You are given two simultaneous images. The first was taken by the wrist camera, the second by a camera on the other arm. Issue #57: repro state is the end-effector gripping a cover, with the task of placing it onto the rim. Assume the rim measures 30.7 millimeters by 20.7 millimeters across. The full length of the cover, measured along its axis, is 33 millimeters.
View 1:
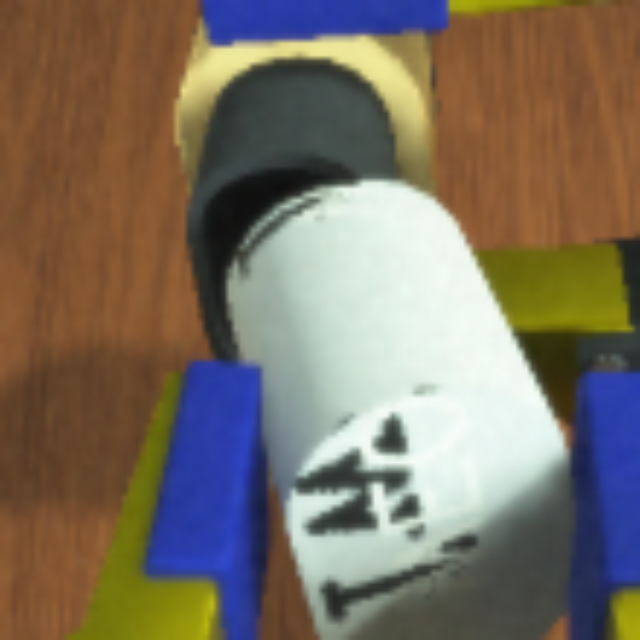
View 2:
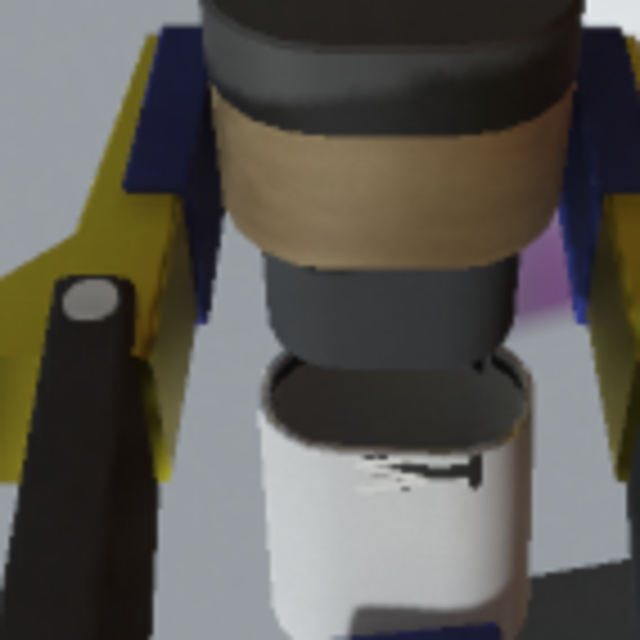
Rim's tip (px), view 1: [294, 282]
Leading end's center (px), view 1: [358, 327]
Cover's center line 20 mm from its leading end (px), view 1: [405, 452]
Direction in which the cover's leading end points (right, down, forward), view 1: [-0.24, -0.61, 0.76]
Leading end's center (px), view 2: [396, 385]
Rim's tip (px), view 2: [391, 299]
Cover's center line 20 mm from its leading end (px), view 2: [399, 511]
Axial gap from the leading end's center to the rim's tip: 0.008 m
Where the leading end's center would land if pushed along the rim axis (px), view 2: [396, 345]
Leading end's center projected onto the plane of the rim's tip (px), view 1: [361, 283]
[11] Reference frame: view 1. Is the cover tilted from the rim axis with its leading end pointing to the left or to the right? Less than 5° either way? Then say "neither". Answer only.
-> Left
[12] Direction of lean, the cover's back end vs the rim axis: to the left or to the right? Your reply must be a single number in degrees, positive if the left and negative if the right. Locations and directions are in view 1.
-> -15
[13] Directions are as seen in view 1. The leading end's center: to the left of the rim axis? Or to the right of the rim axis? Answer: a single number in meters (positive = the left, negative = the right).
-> -0.007
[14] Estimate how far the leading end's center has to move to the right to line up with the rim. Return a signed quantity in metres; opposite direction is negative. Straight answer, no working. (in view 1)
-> -0.007
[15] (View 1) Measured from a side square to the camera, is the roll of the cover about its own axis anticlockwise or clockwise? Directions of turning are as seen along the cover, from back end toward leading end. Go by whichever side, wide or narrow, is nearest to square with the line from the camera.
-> Clockwise
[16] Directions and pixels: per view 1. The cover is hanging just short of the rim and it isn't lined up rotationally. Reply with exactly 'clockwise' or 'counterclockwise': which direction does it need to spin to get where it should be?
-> clockwise
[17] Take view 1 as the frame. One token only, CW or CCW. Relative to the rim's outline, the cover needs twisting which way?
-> CW
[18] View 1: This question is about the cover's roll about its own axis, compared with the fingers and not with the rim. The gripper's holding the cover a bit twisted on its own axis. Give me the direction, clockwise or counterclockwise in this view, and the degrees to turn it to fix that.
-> Clockwise, 10°
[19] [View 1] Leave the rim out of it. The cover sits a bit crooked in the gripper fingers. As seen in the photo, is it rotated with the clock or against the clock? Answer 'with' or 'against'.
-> against
